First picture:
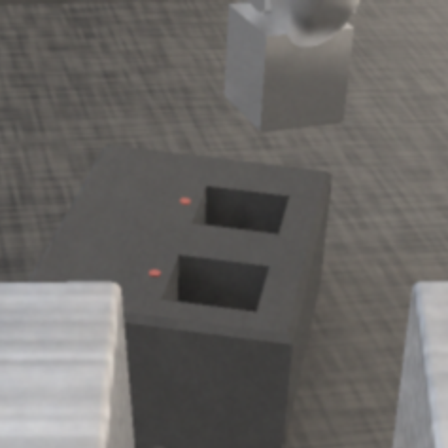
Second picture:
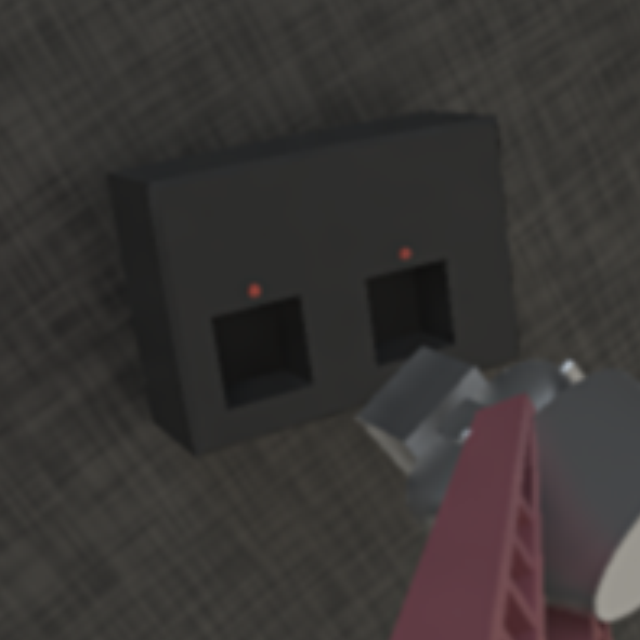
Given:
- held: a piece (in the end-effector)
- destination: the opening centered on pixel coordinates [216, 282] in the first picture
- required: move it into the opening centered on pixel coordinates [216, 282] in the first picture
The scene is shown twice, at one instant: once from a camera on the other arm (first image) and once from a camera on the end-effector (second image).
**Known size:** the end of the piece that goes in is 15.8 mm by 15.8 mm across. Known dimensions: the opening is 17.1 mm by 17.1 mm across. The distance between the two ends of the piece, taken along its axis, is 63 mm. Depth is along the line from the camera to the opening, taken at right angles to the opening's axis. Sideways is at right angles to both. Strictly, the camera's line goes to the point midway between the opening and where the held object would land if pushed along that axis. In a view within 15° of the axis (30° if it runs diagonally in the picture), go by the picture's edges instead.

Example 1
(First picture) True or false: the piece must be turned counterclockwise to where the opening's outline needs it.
False
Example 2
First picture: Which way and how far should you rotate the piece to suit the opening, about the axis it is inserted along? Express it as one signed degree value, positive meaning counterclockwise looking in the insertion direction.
-32°
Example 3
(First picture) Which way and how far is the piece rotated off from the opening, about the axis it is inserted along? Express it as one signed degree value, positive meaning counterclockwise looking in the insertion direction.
+32°
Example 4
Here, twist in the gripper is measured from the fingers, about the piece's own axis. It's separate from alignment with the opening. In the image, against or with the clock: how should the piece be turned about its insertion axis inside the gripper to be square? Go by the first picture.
with the clock
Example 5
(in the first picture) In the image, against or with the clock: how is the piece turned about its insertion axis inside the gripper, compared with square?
against the clock
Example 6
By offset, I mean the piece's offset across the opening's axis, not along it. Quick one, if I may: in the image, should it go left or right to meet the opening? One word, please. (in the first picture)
left
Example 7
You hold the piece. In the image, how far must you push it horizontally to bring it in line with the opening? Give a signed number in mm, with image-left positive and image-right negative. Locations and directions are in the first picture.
+9.7 mm
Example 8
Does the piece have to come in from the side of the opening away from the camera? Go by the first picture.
Yes
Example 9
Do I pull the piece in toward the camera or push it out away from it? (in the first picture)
Pull it in toward the camera, 12.9 mm.
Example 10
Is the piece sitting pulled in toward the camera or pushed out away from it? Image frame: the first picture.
Pushed out away from the camera, 12.9 mm.
